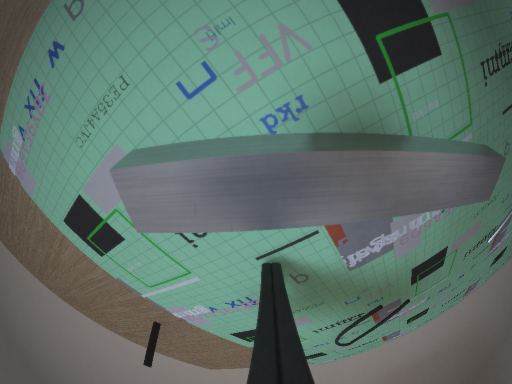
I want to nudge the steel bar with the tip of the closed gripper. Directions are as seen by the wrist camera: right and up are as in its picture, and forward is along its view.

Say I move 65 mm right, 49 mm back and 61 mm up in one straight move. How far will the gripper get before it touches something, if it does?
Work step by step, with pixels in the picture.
Path of the gripper's tip: (270, 267) to (416, 161)
Height above the table: 5 mm to 14 mm
After 57 mm, a finger hits the steel bar at (348, 222).
Answer: About 57 mm
